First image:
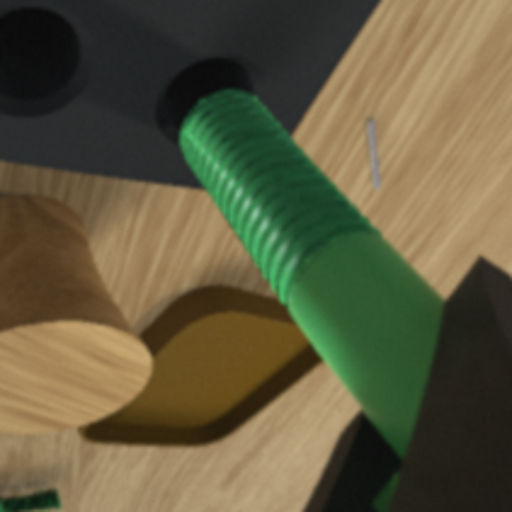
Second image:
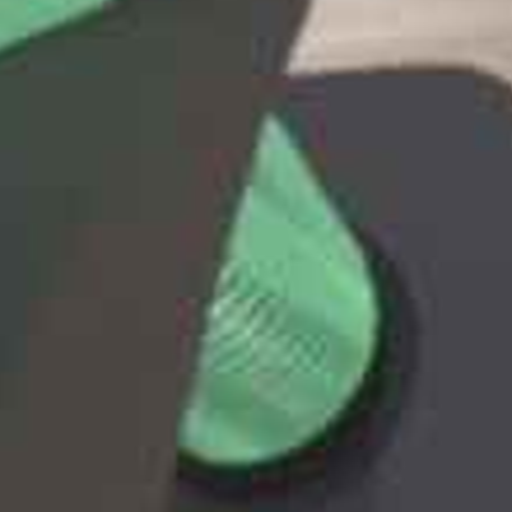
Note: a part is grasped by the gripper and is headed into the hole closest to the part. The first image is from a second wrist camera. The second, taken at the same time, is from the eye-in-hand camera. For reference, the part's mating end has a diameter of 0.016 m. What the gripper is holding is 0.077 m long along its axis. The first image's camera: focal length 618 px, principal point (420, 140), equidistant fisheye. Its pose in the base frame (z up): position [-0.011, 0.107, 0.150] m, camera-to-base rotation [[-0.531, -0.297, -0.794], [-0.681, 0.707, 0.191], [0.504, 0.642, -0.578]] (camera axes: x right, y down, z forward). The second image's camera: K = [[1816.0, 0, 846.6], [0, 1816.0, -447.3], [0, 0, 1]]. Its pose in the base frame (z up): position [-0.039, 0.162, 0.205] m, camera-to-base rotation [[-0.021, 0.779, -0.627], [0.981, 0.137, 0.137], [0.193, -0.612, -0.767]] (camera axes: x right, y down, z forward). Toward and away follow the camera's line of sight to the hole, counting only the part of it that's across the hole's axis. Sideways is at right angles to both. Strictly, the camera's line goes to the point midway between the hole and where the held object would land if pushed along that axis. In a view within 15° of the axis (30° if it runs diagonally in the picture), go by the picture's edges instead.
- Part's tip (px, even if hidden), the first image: (222, 129)
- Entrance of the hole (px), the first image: (212, 104)
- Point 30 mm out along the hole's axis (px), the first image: (272, 229)
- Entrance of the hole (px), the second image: (262, 359)
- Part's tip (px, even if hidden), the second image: (256, 336)
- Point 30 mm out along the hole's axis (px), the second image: (234, 214)
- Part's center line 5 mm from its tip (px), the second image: (237, 314)
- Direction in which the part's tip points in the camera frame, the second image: [-0.02, 0.61, 0.79]
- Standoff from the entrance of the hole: 7.3 mm
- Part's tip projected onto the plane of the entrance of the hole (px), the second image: (262, 365)
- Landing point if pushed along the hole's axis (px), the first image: (210, 103)
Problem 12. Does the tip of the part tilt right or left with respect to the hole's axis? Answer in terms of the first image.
Left
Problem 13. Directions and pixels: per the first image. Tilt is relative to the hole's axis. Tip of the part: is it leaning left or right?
Left.
